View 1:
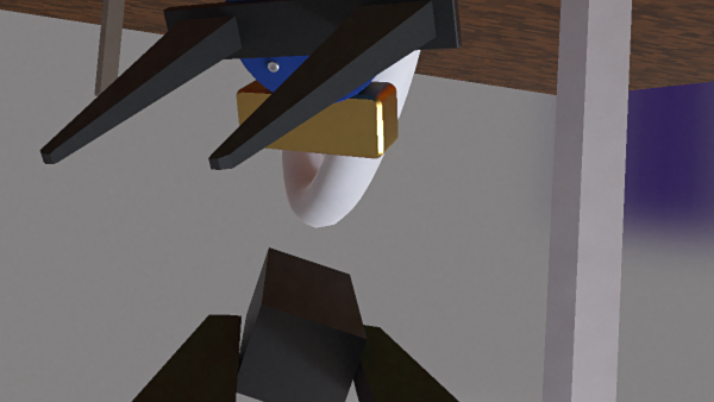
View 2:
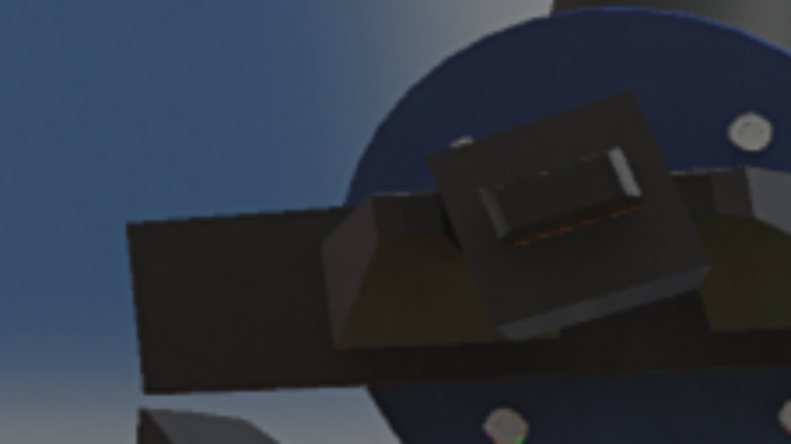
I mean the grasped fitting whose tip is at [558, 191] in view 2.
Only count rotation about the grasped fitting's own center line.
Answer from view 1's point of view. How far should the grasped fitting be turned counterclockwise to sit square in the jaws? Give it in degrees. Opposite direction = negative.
14

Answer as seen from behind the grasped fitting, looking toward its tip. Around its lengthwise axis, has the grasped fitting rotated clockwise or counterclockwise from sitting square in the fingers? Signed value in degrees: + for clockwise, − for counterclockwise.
14
